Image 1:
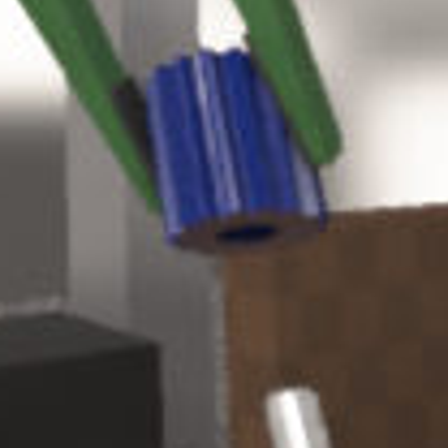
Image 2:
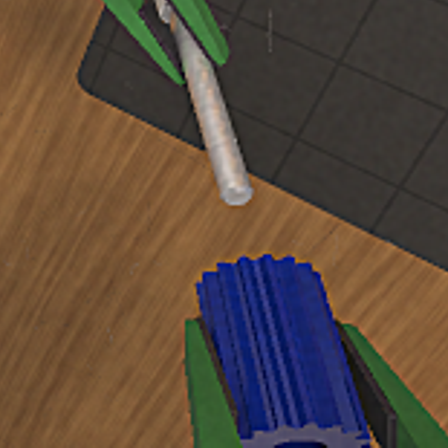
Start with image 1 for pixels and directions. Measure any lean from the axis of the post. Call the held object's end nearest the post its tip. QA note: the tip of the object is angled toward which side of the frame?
Left
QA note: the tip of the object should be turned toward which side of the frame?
Right
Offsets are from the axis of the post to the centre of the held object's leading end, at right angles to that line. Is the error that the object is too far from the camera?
No
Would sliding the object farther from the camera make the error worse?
No
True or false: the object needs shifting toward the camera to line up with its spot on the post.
False
